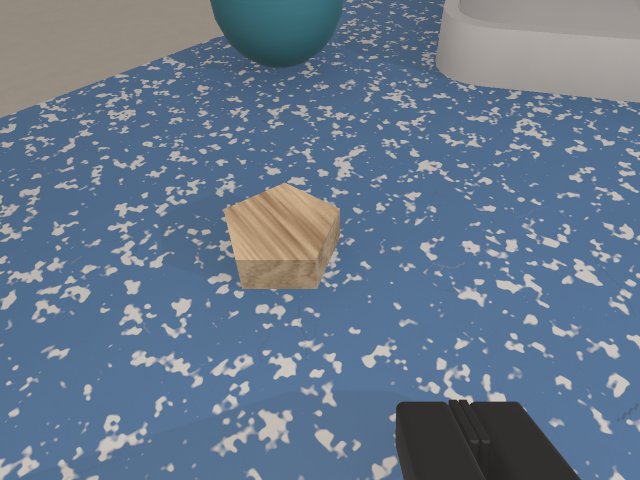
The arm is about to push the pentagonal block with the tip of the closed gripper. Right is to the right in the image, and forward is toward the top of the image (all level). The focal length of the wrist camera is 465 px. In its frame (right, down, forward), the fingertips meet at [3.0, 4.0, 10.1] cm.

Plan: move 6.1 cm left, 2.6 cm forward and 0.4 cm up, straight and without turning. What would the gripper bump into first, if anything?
Nothing
